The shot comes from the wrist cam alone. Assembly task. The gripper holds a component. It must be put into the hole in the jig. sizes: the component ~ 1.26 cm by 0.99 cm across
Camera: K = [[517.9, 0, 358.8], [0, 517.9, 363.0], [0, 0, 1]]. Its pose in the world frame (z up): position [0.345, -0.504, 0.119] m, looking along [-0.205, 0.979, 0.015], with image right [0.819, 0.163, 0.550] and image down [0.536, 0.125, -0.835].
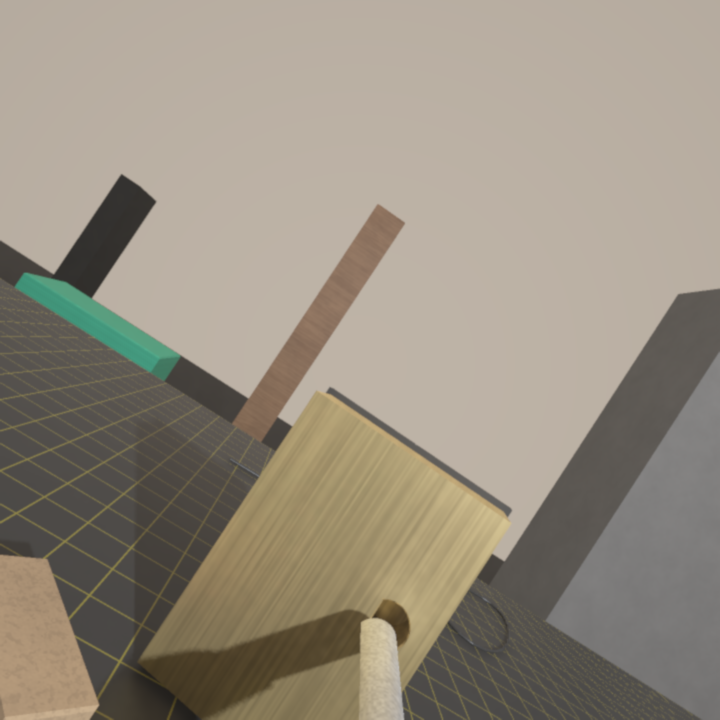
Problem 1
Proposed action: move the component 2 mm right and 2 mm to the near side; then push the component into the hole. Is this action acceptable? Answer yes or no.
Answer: No. Tilt the component's rear end 11° left and 7° to the near side, pivoting on its tip. Roll it 35° clockwise, as seen from its rear end. Then make that move, and guide it straight in.
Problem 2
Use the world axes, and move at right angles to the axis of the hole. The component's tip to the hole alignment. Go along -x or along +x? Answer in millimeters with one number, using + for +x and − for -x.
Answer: 1
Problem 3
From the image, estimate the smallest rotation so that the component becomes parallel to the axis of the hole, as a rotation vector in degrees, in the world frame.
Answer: [-4, 0, -13]
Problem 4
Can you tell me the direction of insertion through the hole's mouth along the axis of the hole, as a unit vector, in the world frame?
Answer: [0.00, 1.00, 0.00]
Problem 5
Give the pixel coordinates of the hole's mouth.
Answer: [385, 625]
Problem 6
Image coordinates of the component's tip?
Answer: [374, 639]
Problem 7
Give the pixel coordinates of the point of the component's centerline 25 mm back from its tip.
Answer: [375, 701]
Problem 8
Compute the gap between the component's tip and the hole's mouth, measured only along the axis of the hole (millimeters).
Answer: 8 mm
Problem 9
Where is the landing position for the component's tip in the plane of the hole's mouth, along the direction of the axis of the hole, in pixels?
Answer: [377, 629]
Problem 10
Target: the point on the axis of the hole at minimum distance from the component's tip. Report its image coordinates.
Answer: [382, 634]
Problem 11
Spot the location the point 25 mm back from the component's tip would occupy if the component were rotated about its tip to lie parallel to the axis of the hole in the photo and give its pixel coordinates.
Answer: [360, 680]
